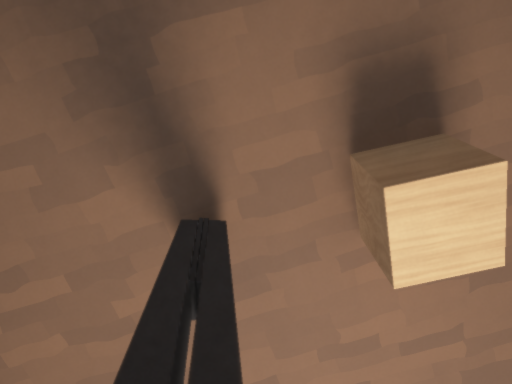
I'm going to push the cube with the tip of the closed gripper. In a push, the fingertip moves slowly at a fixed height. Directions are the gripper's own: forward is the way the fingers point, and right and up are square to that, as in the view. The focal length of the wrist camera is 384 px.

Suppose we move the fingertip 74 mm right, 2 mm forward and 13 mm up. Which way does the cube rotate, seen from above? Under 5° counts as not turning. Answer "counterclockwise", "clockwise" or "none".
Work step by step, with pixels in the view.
The push goes from (204, 235) to (403, 207).
In the view, it goes mostly right.
The center of mass is at (420, 205). Projected to the push's height, it's at (404, 191).
The push's line passes below the center of mass.
Pushing right, below the center of mass, turns it counterclockwise.
Answer: counterclockwise

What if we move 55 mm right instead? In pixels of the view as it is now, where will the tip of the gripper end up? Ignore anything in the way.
(348, 237)
